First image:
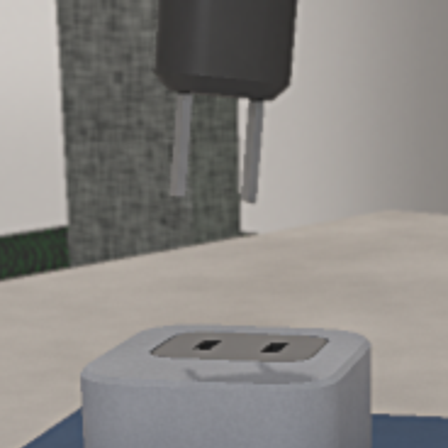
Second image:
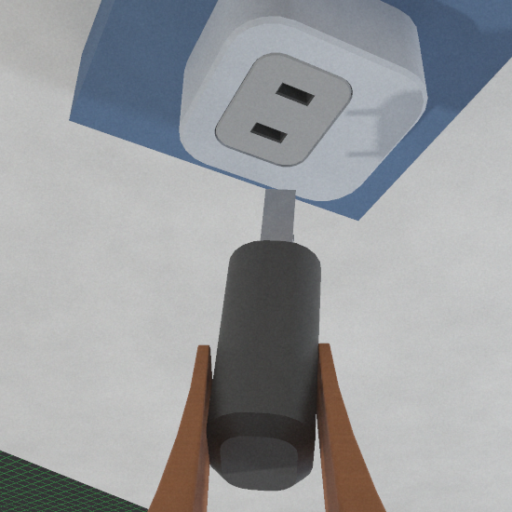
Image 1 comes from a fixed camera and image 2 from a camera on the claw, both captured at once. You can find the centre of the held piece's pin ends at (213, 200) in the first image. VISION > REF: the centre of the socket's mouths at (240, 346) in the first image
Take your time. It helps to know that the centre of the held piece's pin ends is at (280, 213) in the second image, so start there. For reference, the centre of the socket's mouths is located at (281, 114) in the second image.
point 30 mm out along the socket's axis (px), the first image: (236, 175)
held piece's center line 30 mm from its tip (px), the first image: (226, 19)
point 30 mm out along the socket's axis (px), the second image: (282, 215)
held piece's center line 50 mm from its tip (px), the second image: (263, 407)
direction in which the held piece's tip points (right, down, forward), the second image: [0.10, -0.78, 0.62]
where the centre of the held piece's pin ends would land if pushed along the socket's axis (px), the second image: (279, 128)
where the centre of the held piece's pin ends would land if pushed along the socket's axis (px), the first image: (217, 347)
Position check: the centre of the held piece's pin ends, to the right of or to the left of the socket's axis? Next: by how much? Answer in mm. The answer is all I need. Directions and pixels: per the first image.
left, 4.3 mm
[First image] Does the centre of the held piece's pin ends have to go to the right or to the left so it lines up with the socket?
right
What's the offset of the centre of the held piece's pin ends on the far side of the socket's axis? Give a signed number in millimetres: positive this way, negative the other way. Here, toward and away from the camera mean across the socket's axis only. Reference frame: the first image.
-0.5
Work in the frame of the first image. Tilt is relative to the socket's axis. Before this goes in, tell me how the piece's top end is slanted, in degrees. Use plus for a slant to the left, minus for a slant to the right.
-6°
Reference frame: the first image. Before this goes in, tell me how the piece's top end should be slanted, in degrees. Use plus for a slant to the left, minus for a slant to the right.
+6°
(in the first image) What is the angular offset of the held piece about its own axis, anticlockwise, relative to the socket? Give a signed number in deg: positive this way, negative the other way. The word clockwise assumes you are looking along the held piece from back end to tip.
+27
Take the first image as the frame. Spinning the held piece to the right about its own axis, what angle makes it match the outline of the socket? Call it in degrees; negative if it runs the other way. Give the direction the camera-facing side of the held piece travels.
-27
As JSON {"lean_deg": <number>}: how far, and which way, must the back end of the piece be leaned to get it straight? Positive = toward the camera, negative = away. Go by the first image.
{"lean_deg": 5}
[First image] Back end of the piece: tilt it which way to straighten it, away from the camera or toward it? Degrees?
Toward the camera, 5°
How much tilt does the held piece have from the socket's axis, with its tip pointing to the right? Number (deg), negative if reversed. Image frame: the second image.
+4
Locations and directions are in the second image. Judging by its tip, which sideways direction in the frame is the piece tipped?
Right
